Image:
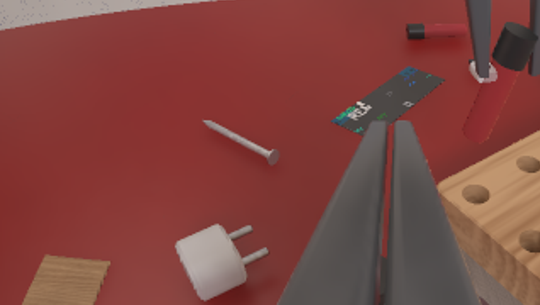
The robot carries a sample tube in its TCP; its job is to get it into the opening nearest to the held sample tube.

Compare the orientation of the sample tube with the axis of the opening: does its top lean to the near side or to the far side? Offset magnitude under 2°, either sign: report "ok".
Far side
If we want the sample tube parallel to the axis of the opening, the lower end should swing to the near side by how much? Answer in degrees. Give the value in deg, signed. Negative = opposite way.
-3
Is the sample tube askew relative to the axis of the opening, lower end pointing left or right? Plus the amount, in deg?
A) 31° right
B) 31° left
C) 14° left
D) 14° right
C
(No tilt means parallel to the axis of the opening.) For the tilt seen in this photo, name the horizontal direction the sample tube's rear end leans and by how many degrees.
Right, 14°
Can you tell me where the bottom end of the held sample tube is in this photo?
[474, 134]
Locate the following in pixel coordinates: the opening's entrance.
[476, 194]
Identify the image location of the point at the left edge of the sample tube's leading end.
[463, 130]
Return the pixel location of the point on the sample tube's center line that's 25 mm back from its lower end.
[495, 89]
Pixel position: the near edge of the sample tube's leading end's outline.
[473, 141]
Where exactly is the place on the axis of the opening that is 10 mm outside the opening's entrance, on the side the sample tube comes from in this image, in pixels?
[478, 179]
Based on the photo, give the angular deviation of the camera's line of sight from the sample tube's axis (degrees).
58
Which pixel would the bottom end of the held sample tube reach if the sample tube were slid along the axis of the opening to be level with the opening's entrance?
[466, 194]
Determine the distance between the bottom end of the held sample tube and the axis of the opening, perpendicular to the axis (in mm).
5
